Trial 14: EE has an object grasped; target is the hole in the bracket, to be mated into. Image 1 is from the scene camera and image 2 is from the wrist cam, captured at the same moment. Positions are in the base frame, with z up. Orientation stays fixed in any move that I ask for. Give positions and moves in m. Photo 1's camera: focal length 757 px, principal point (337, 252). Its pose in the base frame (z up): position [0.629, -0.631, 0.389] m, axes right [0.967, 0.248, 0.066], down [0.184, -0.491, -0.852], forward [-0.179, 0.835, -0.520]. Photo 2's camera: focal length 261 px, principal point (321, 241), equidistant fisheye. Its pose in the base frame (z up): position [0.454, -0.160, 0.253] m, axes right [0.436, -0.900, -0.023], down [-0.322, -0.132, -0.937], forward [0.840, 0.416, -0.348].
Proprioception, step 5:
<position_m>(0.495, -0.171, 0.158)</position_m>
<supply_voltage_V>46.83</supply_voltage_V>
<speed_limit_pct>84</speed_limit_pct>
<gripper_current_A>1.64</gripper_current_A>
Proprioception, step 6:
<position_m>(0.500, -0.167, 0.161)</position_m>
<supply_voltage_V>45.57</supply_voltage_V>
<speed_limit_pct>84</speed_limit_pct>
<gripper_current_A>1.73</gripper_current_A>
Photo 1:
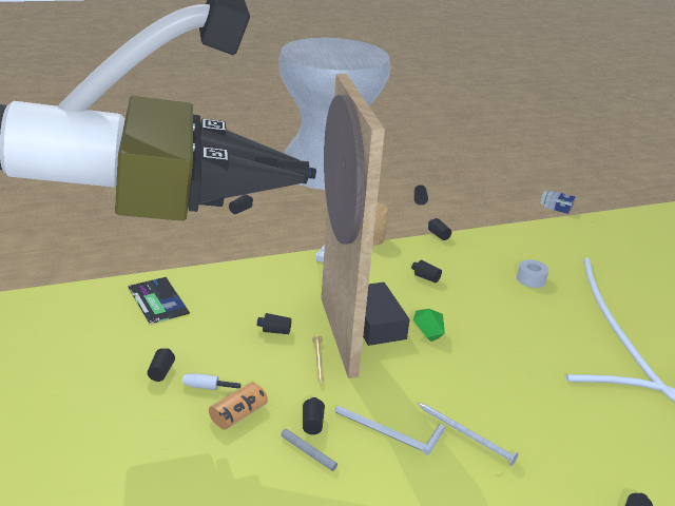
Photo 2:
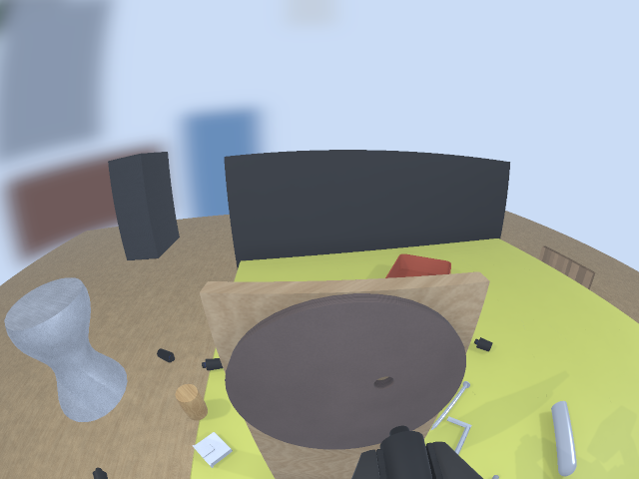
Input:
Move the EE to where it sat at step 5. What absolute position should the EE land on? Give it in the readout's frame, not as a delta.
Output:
(0.495, -0.171, 0.158)
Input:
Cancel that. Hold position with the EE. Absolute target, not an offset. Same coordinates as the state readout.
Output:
(0.500, -0.167, 0.161)
